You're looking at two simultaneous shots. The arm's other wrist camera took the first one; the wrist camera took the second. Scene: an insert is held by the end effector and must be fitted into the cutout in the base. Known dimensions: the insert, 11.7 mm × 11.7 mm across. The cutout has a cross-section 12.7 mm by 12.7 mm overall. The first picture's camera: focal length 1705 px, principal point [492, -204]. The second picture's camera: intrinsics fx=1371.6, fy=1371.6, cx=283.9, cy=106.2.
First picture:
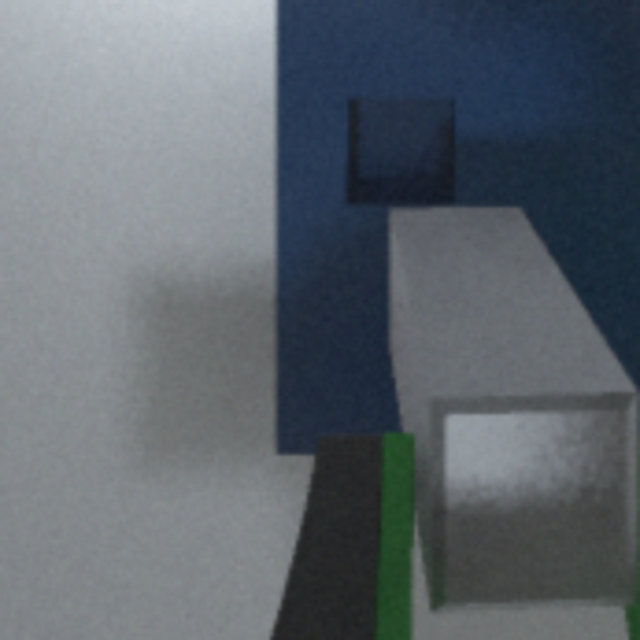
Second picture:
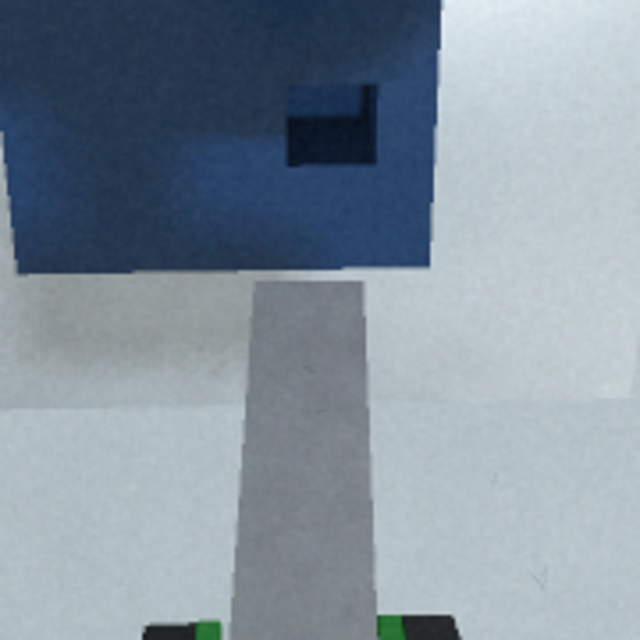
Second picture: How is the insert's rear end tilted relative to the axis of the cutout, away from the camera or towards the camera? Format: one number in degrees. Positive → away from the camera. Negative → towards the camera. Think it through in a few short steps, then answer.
Leading end at [309, 318]
30 mm back along its center line: [305, 535]
If it were straight, that would be at [320, 513]
The difference has a component of 22.4 px away from the camera
At about 8.51 px/mm, that's 22.4 / 8.51 = 2.6 mm
Its rear end leans asin(2.6 / 30) = 5° that way, so its leading end points towards the camera
Answer: 5
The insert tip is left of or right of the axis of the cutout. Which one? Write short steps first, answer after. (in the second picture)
Leading end at [309, 318], cutout at [331, 125]
Gap along the axis ≈ 46.0 mm
Pushed straight in, it lands at [297, 126]
Its miss has a component of 34.1 px left
Scale that way ≈ 7.2 px/mm
Offset = 34.1 / 7.2 = 4.7 mm
Answer: left
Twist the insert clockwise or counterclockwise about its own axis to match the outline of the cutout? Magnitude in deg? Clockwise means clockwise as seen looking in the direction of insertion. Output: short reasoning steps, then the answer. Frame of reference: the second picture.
Across its leading end, its midline runs from [262, 318] to [355, 318]
Matched to the cutout, that would run from [262, 318] to [355, 318]
So it's rolled about 0°
Answer: 0 degrees
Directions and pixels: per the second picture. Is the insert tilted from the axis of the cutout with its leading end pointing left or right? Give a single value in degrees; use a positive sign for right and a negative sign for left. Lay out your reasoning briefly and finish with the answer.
Leading end at [309, 318]
30 mm back along its center line: [305, 535]
If it were straight, that would be at [320, 513]
The difference has a component of 17.3 px left
At about 11.15 px/mm, that's 17.3 / 11.15 = 1.6 mm
Its rear end leans asin(1.6 / 30) = 3° that way, so its leading end points right
Answer: 3
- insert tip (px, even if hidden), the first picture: [453, 271]
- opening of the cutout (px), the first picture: [401, 151]
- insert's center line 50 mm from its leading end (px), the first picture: [516, 447]
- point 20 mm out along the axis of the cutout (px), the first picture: [401, 197]
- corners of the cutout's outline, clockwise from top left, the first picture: [347, 98], [455, 97], [455, 205], [346, 206]
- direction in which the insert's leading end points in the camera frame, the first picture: [-0.10, 0.06, 0.99]
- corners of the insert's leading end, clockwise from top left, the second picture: [261, 281], [356, 282], [354, 354], [263, 353]
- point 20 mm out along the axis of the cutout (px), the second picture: [339, 197]
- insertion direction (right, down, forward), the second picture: [-0.02, -0.44, 0.90]
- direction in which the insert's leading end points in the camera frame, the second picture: [0.03, -0.52, 0.85]
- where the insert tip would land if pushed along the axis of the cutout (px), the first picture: [441, 150]
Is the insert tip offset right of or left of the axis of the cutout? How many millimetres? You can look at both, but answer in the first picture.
right, 4.7 mm
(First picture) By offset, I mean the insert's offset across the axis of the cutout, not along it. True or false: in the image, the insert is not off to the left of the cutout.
True
